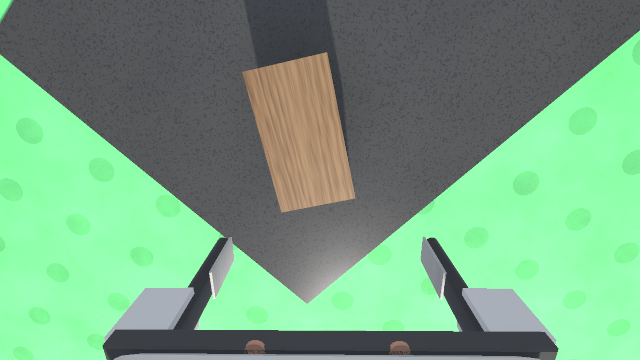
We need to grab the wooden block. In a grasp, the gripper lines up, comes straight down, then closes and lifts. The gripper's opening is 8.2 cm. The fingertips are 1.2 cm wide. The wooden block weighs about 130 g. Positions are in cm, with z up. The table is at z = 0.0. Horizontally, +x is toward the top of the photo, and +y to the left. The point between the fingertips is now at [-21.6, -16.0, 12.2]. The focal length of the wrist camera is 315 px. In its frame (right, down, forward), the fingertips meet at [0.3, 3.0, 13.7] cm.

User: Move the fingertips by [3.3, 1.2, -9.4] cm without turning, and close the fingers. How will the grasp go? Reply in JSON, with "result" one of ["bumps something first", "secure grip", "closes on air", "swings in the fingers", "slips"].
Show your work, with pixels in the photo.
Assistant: Open fingertips: [250, 133] and [369, 132]
Their height above the table: 2.7 cm
Way in: clear.
The fingers overlap it by 2.0 cm from their tips.
Width at the pads: 5.3 cm
Once gripped, the pads press on it about 10° from head-on.
Weight: about 130 g
Center of mass: [304, 132], 0.2 cm horizontally from the middle of where it's gripped
The pads can hold that.
Answer: {"result": "secure grip"}

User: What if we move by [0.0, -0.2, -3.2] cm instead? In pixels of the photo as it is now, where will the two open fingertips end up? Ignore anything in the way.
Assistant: [253, 216] and [407, 216]

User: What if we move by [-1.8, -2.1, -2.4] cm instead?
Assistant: [289, 254] and [445, 254]

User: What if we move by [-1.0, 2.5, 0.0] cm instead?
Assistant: [180, 268] and [363, 268]

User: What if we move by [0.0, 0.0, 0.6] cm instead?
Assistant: [228, 256] and [425, 256]
